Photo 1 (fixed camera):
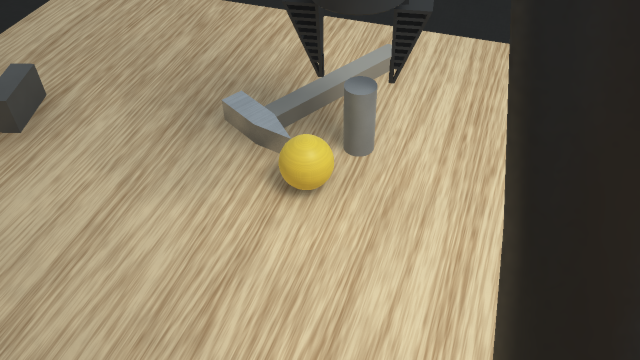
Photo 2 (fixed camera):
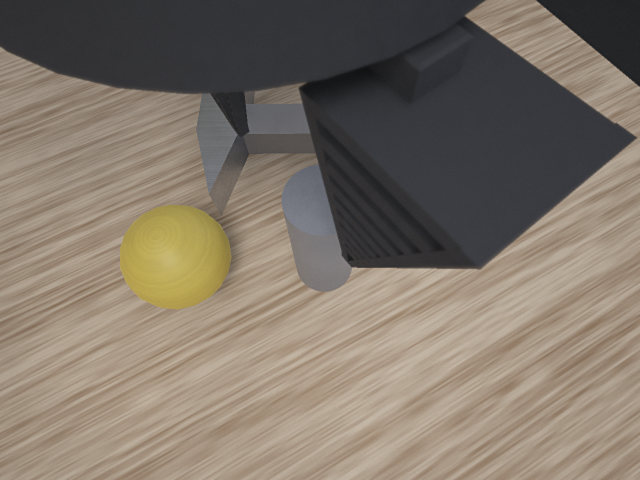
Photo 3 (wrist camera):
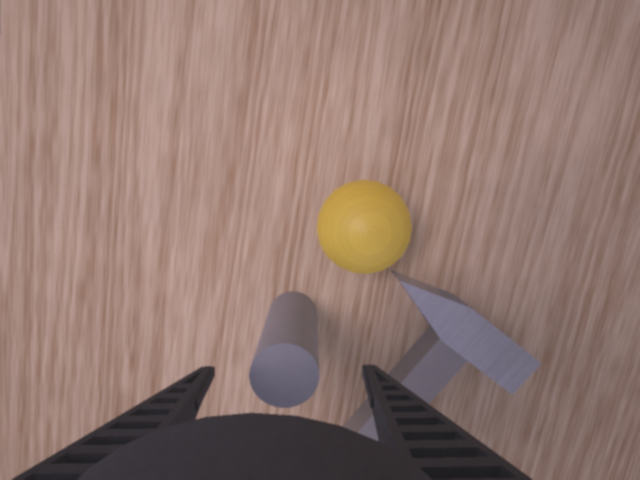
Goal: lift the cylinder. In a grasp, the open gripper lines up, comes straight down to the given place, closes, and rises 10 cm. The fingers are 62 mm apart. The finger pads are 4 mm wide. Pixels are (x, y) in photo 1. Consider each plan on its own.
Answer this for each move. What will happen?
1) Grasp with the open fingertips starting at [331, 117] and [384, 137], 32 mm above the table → It's held firmly, and lifts cleanly.
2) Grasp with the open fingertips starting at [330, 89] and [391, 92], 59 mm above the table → It slips out as the fingers close.
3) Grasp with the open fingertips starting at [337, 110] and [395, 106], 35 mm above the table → A finger catches its edge, and pushes it aside.
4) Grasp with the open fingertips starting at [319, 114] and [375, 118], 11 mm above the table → The fingers miss it, and close on air.
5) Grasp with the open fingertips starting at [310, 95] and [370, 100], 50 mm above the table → A finger hits the cylinder on the way in.
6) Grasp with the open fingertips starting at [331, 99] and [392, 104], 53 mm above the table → It's held firmly, and lifts cleanly.
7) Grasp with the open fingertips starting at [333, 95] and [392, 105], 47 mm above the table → It slips out as the fingers close.
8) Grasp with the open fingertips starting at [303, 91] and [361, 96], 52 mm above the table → A finger hits the cylinder on the way in.
